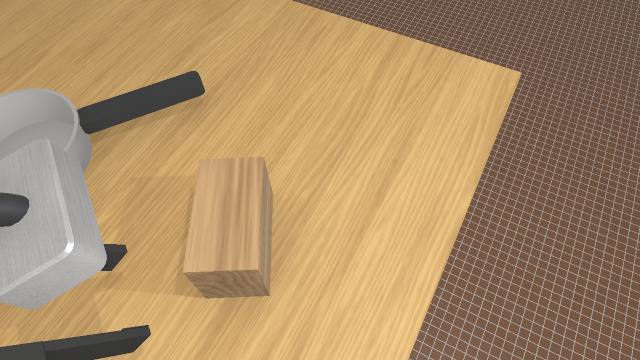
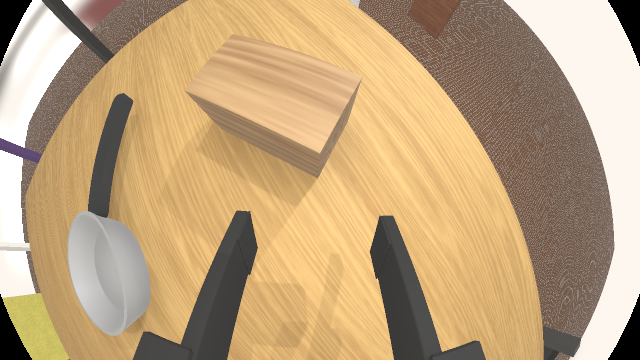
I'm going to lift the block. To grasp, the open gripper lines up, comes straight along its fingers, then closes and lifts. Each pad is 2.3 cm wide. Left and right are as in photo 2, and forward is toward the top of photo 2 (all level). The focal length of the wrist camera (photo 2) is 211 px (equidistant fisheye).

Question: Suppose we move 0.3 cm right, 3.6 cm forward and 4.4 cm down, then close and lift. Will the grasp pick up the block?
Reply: No

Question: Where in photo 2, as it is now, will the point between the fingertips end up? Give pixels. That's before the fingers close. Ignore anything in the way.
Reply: [319, 174]

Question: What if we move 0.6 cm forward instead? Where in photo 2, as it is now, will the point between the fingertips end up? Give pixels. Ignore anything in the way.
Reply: [314, 219]

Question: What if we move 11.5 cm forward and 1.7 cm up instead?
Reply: [316, 15]
